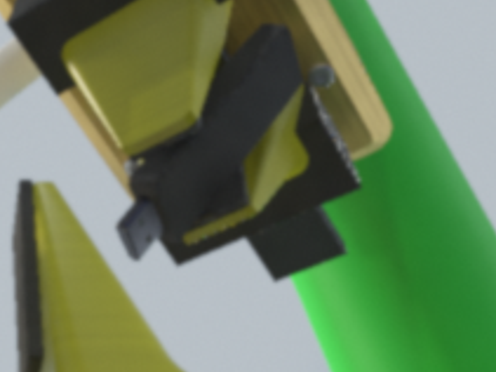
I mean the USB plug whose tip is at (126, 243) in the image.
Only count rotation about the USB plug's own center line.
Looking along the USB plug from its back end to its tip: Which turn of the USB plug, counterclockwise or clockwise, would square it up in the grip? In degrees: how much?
Clockwise, 17°
